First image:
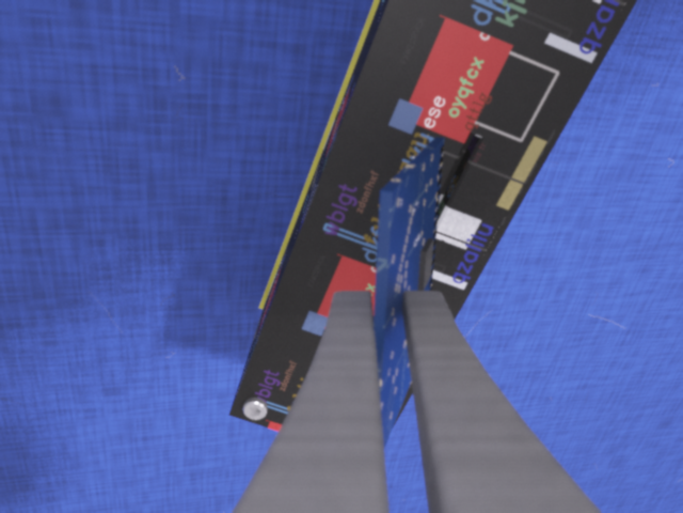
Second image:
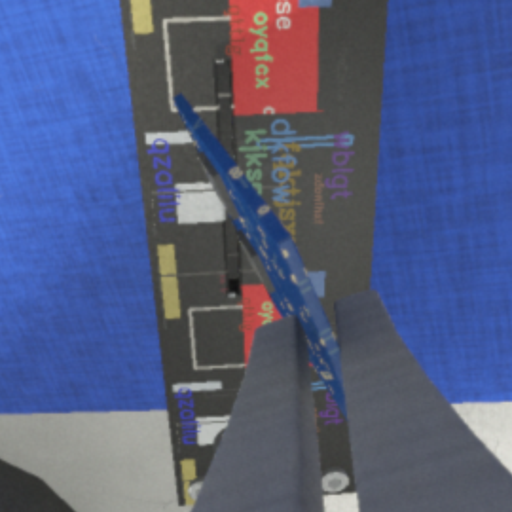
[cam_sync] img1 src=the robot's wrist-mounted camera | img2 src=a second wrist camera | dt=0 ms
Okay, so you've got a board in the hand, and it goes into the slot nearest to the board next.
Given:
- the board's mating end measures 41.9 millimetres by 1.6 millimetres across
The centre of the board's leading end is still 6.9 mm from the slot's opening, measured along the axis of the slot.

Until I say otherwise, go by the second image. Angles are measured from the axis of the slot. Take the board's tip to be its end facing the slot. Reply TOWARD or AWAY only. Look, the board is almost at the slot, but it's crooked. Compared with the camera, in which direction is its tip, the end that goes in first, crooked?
TOWARD
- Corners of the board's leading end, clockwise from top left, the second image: (171, 99), (181, 93), (279, 296), (271, 300)
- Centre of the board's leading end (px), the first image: (431, 244)
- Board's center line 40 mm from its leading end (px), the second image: (337, 365)
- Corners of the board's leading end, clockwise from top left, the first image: (436, 137), (444, 138), (427, 339), (420, 337)
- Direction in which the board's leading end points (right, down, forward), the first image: [0.30, -0.33, 0.89]
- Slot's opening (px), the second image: (229, 189)
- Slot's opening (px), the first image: (429, 229)
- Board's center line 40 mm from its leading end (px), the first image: (381, 335)
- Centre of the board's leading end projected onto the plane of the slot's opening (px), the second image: (229, 189)
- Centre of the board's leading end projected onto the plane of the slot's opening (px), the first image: (429, 229)
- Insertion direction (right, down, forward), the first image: [0.07, -0.47, 0.88]
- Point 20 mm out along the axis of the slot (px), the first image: (436, 278)
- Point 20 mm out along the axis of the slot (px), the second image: (234, 249)
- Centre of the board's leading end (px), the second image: (231, 208)
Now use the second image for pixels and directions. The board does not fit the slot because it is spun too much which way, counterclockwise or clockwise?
counterclockwise
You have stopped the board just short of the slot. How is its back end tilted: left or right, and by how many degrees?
Right, 16°
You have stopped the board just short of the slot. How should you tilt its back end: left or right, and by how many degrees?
Left, 16°
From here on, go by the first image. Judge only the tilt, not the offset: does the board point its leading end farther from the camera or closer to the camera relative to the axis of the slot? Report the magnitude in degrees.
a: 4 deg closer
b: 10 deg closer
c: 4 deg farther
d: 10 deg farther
d
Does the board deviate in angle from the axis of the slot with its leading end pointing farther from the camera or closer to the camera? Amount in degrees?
Farther, 10 deg
